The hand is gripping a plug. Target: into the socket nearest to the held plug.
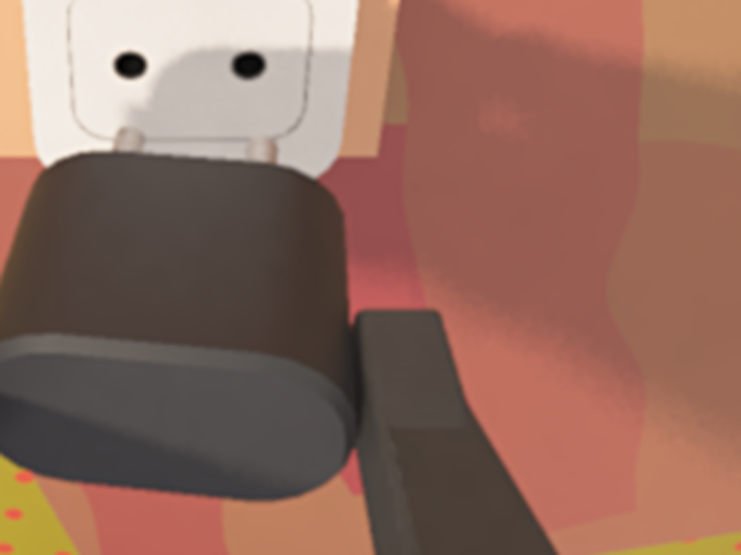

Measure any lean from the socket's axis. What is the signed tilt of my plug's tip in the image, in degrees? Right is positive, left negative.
6.6°
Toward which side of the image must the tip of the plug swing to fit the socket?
Left
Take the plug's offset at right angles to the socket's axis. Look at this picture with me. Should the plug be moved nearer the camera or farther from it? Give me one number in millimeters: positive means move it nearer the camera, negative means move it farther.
-1.0 mm
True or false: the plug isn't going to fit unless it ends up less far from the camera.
False
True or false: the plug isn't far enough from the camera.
True
